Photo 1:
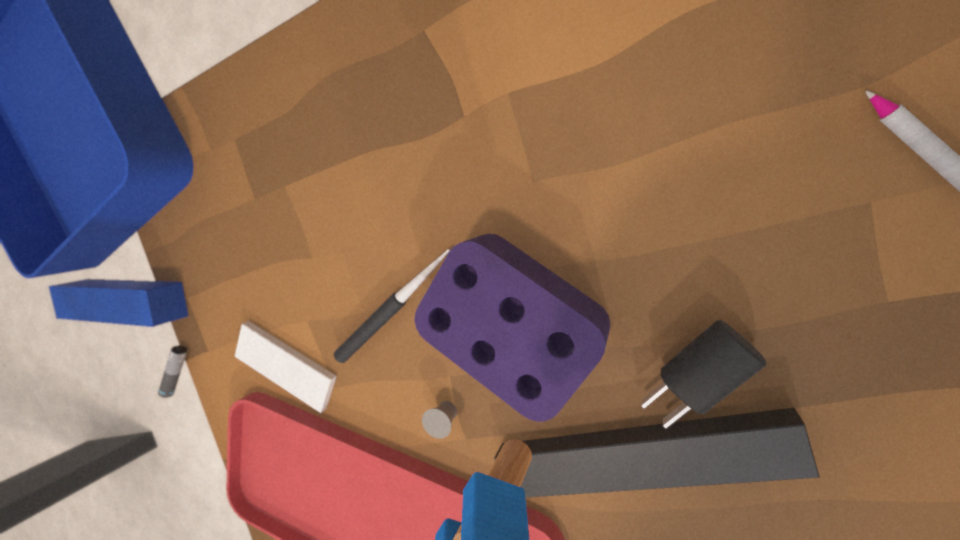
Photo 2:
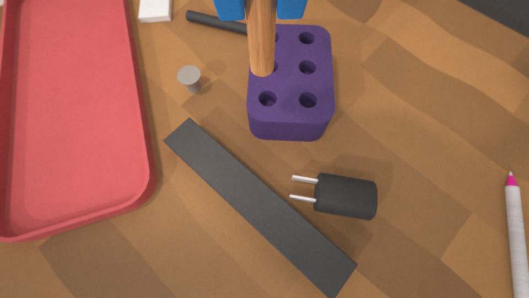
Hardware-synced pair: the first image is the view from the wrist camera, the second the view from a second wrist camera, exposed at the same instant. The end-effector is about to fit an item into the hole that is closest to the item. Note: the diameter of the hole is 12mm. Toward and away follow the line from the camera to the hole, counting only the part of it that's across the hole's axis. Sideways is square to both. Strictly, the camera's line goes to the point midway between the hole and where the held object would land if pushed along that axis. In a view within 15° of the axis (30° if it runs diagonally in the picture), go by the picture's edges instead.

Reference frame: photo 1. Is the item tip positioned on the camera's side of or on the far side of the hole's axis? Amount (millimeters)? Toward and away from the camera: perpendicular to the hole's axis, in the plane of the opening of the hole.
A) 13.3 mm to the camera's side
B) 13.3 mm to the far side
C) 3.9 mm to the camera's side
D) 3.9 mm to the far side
D
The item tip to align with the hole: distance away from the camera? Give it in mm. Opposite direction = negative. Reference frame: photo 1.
-3.9
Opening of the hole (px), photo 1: [528, 387]
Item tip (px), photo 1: [516, 453]
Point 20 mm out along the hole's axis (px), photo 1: [516, 408]
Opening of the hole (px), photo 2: [267, 97]
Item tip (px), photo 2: [262, 67]
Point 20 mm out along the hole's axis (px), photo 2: [268, 78]
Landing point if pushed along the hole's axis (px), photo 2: [263, 109]
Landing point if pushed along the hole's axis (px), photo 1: [540, 403]
